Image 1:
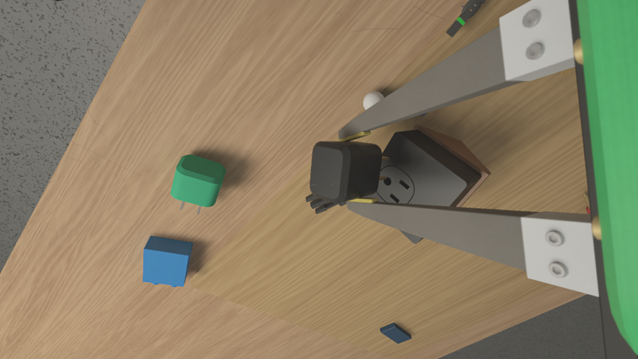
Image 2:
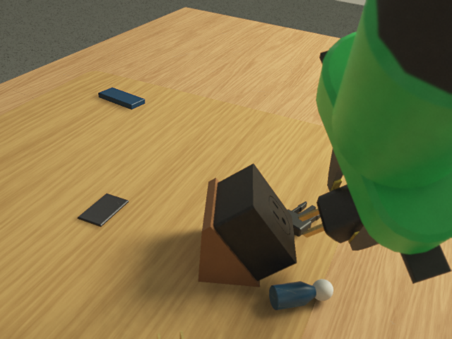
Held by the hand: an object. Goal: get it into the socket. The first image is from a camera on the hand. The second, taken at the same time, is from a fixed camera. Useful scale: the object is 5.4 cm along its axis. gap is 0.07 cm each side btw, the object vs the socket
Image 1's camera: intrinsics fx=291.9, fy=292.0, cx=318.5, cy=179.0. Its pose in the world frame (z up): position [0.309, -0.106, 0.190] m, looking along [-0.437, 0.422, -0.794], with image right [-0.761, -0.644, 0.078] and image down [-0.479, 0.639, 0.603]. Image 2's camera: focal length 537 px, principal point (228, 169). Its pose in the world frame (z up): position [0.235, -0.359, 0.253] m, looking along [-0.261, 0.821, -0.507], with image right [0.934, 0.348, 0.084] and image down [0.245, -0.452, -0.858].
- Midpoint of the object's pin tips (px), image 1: (376, 166)
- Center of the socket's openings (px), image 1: (393, 186)
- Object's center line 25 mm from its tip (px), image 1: (356, 168)
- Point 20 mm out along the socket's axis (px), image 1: (378, 192)
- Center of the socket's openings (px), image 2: (279, 215)
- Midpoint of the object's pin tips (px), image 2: (305, 229)
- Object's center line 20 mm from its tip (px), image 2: (331, 219)
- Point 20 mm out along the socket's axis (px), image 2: (304, 202)
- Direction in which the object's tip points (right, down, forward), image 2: [-0.83, 0.40, 0.38]
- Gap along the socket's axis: 12 mm
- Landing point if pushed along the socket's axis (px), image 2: (290, 236)
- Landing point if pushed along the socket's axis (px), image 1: (386, 163)
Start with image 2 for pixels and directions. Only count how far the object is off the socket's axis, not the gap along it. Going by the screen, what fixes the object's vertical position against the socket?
Bring it higher
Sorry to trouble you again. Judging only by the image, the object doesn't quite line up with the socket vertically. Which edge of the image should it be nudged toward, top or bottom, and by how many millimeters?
Top, 17 mm
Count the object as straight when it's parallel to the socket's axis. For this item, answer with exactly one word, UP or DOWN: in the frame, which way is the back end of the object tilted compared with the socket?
DOWN
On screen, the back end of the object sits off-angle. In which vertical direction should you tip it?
Up
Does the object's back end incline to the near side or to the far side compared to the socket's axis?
Near side
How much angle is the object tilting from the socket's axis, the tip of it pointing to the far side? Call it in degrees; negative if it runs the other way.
4
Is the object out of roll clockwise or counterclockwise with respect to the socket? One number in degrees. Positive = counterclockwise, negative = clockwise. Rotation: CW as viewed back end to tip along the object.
28
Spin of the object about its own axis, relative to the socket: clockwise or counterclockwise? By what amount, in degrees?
28° counterclockwise
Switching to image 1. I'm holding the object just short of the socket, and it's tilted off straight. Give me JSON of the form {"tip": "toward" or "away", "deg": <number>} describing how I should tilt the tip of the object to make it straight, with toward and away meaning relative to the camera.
{"tip": "toward", "deg": 4}
